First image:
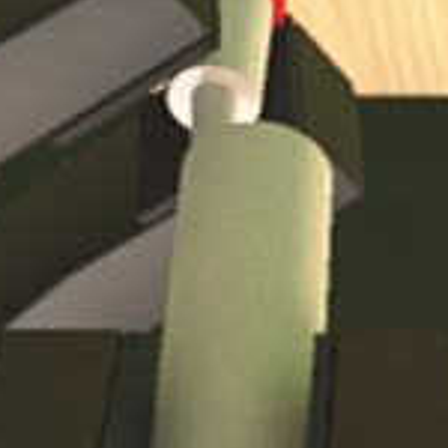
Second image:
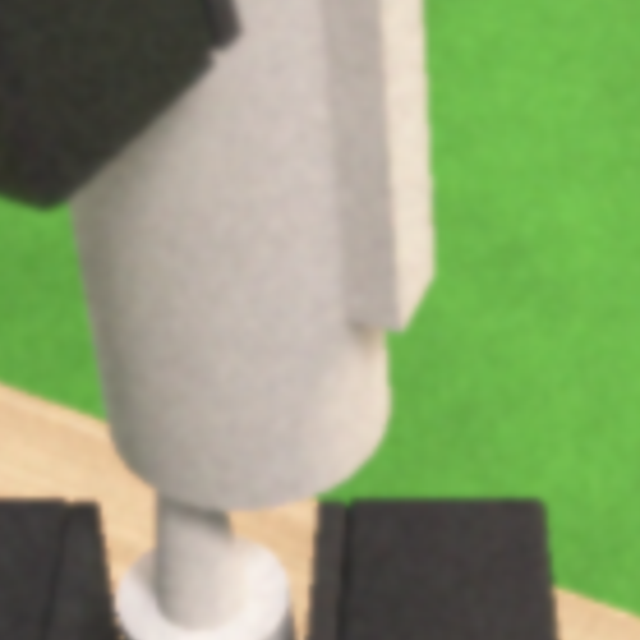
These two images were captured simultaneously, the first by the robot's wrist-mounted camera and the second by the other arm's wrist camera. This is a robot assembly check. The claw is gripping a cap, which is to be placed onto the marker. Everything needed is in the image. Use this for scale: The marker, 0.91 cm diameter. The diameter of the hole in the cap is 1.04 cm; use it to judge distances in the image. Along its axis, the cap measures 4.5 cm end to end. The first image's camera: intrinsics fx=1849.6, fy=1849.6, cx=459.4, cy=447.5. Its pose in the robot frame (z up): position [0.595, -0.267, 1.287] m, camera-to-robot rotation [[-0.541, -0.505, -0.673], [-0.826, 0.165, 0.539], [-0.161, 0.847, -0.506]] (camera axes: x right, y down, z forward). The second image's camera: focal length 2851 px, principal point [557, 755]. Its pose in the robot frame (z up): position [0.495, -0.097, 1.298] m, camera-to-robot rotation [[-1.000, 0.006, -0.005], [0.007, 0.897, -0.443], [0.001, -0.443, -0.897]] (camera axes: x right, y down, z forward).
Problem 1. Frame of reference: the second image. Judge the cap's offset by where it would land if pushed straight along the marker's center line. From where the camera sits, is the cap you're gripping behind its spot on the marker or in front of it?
Behind
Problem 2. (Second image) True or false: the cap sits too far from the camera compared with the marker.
True
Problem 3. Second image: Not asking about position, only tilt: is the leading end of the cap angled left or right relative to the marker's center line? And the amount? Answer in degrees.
0 degrees
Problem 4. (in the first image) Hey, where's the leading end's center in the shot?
[257, 173]
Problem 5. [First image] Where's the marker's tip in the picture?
[207, 169]
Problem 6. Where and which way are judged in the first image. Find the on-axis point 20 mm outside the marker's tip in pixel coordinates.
[189, 344]
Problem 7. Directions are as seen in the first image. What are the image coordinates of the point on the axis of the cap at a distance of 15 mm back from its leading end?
[247, 302]
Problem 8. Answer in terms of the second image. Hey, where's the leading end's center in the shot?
[248, 412]
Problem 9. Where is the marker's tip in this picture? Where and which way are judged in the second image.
[184, 468]
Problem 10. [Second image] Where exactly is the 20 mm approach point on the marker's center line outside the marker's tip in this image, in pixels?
[132, 118]
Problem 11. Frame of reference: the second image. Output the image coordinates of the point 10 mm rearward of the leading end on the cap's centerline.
[228, 247]
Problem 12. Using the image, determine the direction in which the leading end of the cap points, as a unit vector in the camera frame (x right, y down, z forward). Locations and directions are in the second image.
[0.00, 0.61, 0.79]
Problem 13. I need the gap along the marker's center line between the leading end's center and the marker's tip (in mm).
0.2
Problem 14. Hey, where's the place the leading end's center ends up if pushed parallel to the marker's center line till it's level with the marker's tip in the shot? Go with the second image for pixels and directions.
[248, 414]
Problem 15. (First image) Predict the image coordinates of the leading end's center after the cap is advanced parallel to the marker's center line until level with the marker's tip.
[257, 172]
